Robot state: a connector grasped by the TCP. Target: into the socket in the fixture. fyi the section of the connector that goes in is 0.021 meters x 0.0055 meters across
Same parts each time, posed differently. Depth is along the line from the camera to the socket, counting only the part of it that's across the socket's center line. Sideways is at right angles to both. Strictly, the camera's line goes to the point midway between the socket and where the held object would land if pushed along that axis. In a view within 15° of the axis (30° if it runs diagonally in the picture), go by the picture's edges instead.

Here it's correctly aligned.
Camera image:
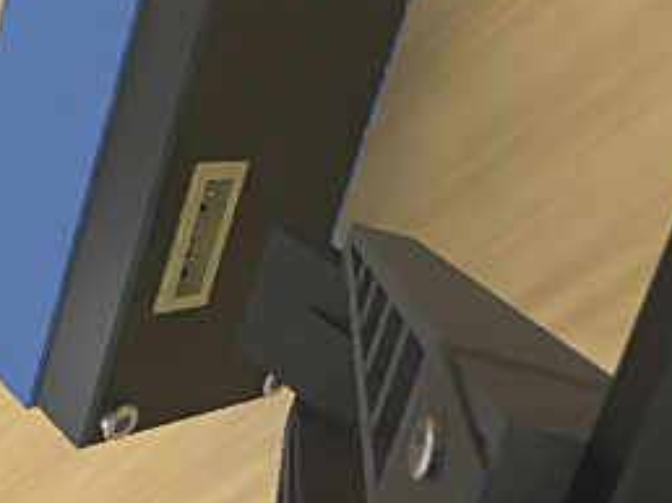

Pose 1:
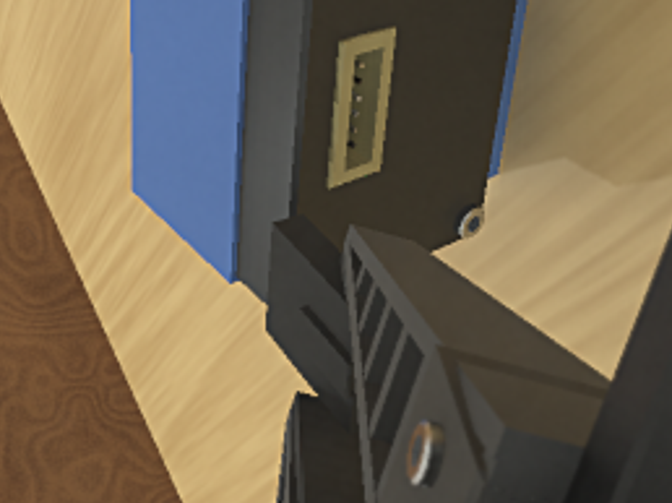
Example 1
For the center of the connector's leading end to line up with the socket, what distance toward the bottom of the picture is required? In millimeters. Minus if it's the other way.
-29
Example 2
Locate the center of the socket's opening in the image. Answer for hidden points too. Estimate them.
[363, 110]
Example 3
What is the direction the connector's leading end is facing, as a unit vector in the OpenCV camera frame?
[-0.49, -0.40, 0.77]
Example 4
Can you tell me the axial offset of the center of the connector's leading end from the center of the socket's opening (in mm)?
5 mm

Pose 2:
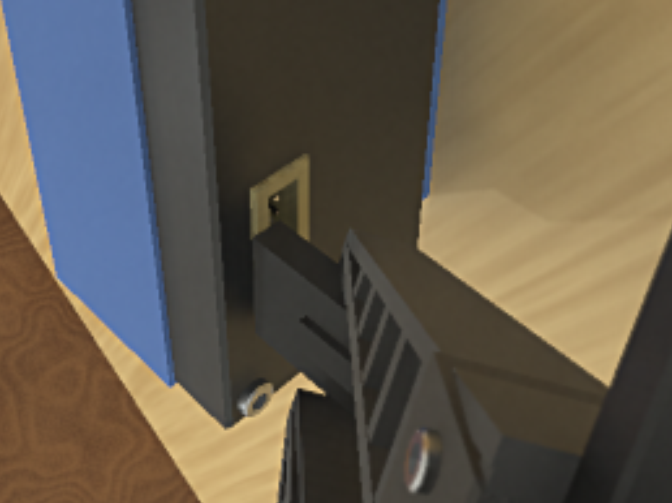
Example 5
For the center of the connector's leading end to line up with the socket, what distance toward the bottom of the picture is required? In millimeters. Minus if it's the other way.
-6
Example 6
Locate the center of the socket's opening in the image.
[284, 238]
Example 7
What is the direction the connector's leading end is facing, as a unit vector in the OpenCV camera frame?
[-0.68, -0.41, 0.61]
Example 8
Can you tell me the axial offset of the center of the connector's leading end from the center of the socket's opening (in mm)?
0 mm

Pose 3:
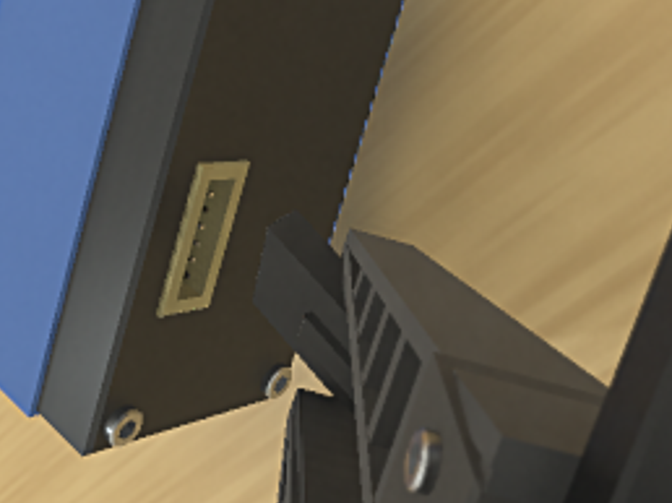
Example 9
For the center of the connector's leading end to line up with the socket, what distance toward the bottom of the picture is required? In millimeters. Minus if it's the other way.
4
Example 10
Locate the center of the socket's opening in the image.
[206, 239]
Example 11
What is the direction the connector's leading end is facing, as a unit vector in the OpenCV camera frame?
[-0.64, -0.61, 0.47]
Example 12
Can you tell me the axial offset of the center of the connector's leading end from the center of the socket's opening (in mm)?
15 mm
